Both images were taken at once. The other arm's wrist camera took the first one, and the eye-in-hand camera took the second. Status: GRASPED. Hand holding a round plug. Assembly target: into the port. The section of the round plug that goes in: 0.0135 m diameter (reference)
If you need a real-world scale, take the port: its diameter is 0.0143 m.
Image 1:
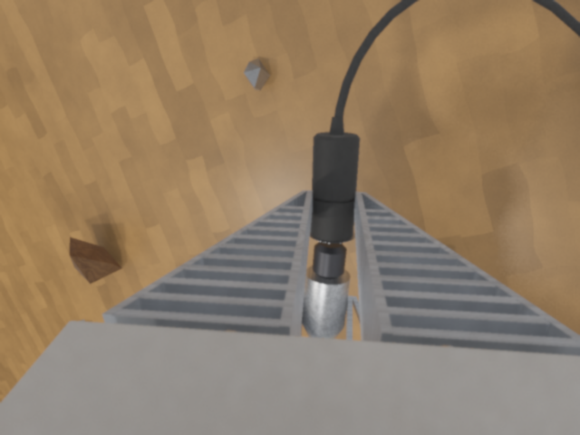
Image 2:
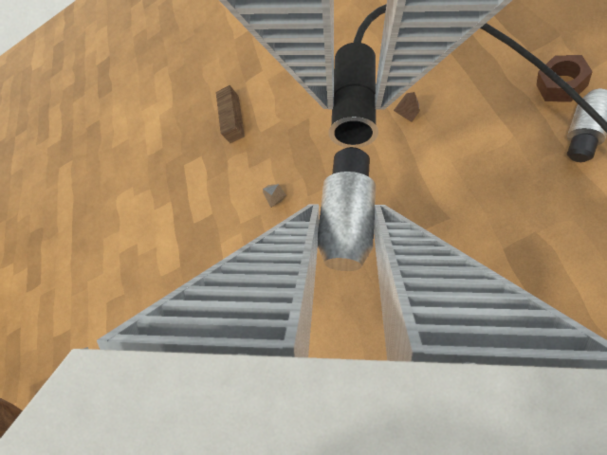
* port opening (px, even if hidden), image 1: [331, 233]
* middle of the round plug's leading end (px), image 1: [330, 243]
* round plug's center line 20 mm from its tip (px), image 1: [326, 286]
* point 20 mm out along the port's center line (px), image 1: [329, 279]
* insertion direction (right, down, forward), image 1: [0.01, -0.94, -0.35]
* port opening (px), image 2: [353, 133]
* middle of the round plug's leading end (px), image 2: [352, 154]
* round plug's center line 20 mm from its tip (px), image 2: [348, 200]
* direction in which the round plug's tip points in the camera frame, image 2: [0.12, -0.91, 0.41]
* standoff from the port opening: 6.2 mm
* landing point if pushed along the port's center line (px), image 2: [352, 141]
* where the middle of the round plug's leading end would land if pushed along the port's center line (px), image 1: [331, 229]
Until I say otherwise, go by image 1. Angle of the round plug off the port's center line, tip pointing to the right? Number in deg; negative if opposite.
3
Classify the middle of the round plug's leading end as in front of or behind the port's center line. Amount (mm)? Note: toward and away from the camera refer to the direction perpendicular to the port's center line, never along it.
4.9 mm behind
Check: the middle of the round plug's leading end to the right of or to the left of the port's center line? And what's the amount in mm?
0.2 mm left
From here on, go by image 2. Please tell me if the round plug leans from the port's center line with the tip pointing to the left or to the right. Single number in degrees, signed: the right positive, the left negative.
3
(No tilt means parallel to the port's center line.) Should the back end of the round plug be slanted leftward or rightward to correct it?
It should be slanted rightward.
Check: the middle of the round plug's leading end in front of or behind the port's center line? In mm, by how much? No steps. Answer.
4.9 mm behind
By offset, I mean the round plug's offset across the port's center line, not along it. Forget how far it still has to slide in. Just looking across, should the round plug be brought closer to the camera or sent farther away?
closer
